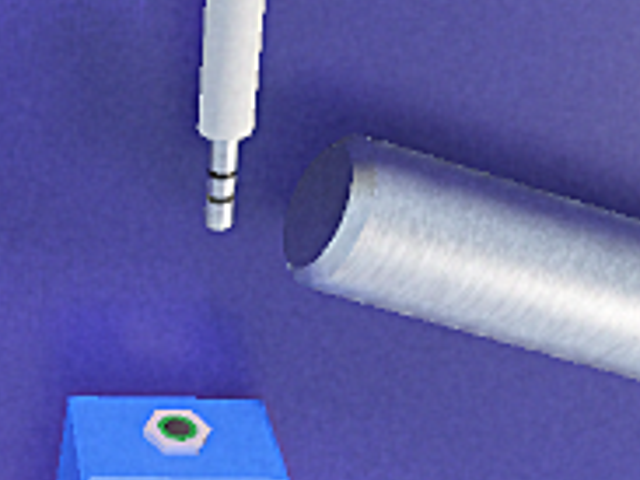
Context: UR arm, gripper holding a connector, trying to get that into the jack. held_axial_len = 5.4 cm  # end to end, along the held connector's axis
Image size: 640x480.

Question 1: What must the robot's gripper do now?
Swing the connector's tail end 6.7° right and 2.4° farther from the camera, pivoting on its tip. Move the connector 0.5 mm right. Then guide it straight in.
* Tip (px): [217, 225]
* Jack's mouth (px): [177, 427]
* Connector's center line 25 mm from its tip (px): [231, 42]
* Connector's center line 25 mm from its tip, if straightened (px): [257, 40]
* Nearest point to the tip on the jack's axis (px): [222, 225]
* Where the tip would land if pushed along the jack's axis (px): [174, 427]
